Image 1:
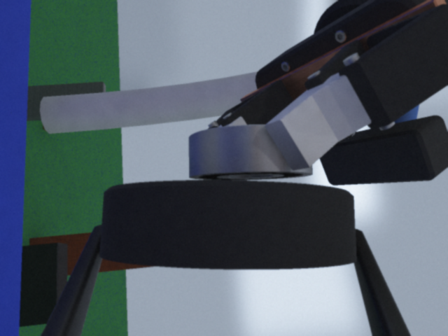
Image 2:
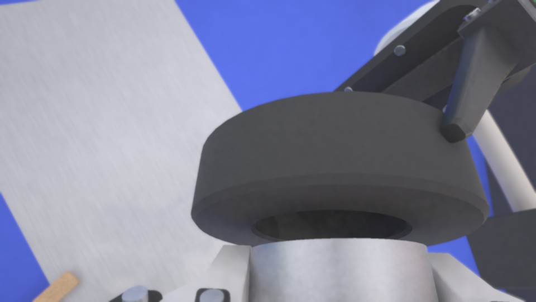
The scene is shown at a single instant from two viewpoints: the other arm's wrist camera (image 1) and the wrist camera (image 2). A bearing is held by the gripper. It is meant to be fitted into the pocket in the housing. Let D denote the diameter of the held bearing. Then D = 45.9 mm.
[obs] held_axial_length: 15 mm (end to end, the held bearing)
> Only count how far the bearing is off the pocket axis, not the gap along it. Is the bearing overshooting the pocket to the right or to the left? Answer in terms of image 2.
right
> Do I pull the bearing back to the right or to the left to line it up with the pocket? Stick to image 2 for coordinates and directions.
left
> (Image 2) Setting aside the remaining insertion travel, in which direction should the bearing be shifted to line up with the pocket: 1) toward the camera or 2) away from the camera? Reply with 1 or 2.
2
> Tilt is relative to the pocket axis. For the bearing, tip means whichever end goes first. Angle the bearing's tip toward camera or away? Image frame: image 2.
away
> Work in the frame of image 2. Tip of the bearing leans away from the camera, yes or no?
No
